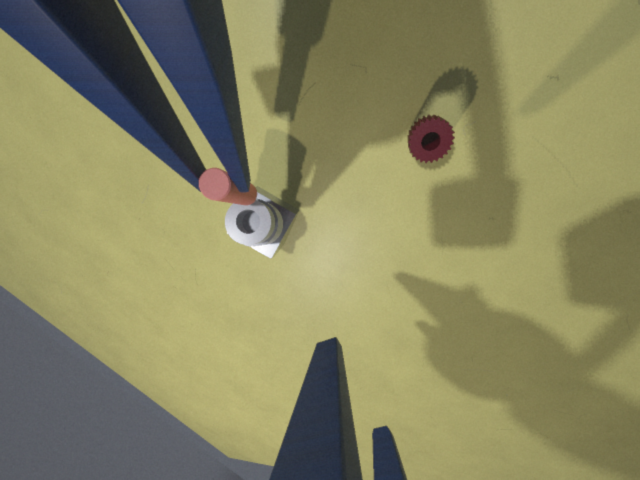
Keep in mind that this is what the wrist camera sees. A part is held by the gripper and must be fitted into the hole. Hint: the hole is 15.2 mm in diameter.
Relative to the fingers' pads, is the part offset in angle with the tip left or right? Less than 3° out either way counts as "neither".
neither
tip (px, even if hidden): (246, 193)
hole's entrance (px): (247, 221)
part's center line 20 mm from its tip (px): (232, 189)
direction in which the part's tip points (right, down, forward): [0.02, -0.09, 1.00]
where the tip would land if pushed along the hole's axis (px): (249, 195)
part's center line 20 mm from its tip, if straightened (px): (233, 186)
